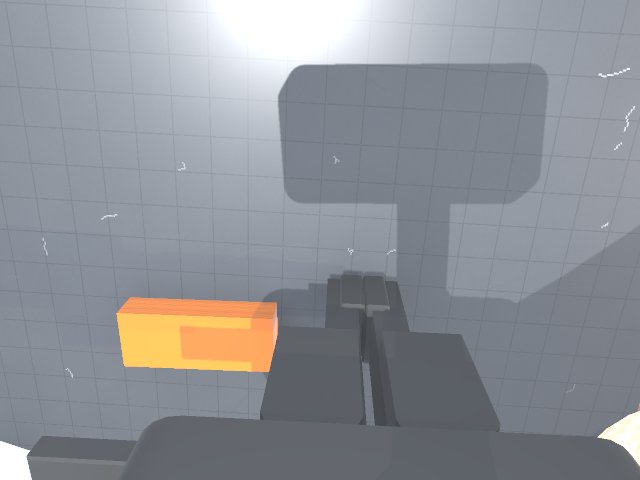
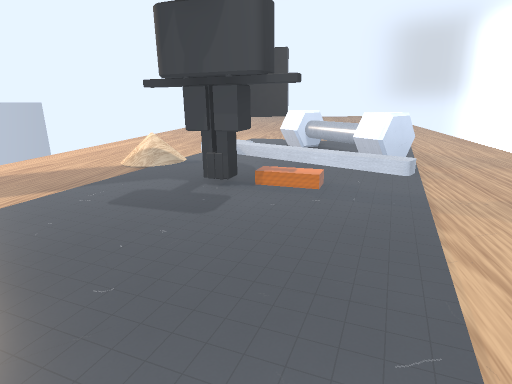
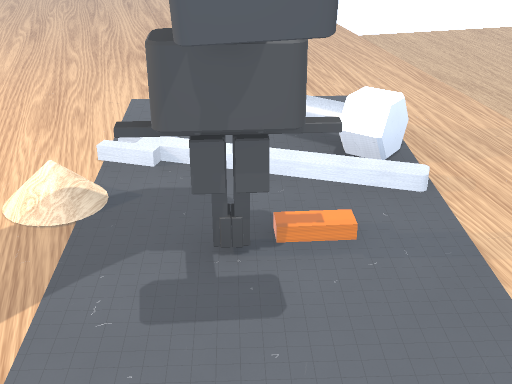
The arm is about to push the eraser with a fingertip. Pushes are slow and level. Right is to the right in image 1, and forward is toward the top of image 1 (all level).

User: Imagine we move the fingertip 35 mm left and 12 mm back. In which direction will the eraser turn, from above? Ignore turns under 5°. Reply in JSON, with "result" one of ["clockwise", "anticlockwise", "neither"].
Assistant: {"result": "neither"}
